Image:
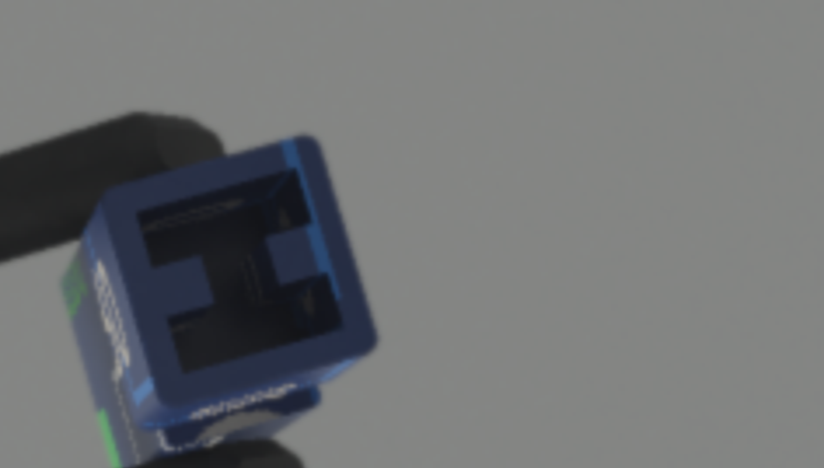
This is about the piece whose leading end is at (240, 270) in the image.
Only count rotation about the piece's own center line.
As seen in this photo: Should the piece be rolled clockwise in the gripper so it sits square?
yes

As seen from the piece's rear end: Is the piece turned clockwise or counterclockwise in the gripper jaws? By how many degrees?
clockwise, 2°
